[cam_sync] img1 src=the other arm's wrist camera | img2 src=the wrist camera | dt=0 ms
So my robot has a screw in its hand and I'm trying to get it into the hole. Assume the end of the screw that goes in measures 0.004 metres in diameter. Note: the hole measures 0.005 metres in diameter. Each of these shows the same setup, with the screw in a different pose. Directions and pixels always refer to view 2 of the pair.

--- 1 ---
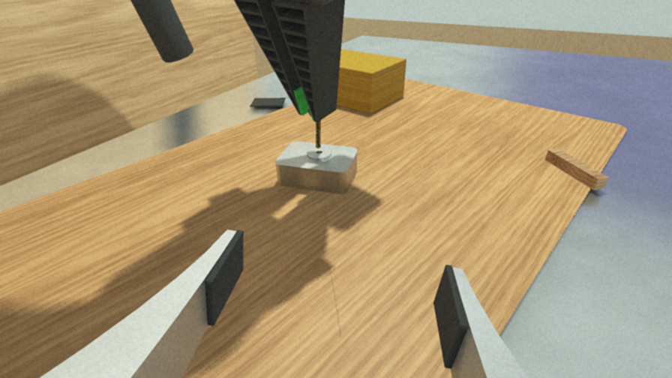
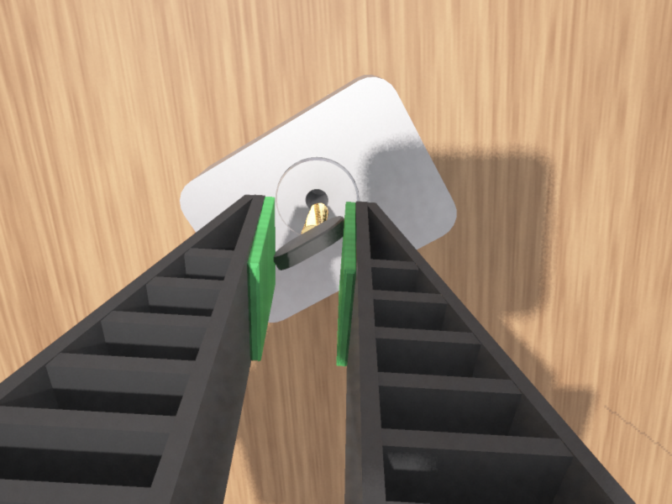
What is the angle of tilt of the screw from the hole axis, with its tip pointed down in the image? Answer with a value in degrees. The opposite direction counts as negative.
4
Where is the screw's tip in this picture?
[319, 212]
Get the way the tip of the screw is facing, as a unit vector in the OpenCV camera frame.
[0.03, -0.26, 0.97]
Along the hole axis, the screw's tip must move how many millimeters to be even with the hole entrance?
5 mm

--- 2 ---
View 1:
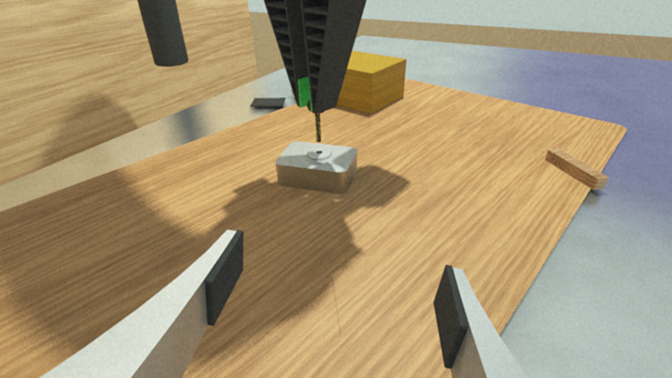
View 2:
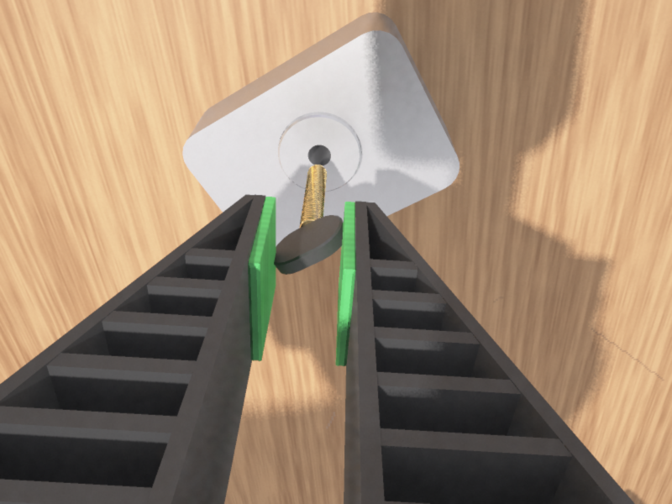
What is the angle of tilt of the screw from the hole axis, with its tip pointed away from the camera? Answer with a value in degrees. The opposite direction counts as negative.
0
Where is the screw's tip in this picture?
[317, 173]
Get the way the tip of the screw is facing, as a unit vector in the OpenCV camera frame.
[0.02, -0.55, 0.83]
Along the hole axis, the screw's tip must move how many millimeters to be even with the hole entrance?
9 mm
